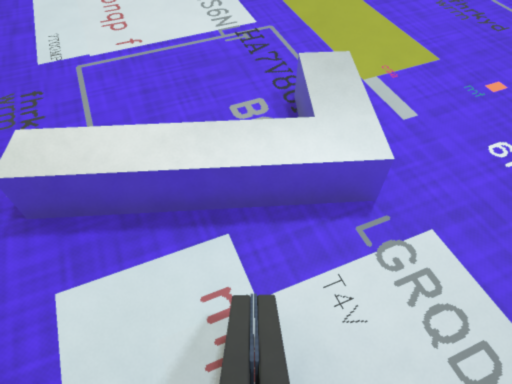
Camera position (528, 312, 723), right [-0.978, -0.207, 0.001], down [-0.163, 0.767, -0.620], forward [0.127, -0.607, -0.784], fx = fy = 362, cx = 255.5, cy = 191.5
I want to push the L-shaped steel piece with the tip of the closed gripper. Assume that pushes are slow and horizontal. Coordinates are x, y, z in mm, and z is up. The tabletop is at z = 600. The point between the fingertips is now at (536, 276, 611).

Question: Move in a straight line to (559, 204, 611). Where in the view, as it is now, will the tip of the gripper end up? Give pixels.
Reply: (236, 150)

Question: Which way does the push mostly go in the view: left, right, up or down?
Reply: up

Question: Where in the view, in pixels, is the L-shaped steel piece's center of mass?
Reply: (237, 149)

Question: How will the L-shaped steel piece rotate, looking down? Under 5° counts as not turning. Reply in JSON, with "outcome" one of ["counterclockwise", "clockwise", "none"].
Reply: {"outcome": "none"}

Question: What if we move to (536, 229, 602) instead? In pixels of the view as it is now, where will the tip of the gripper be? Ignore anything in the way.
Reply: (278, 217)

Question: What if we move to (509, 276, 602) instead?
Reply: (338, 354)
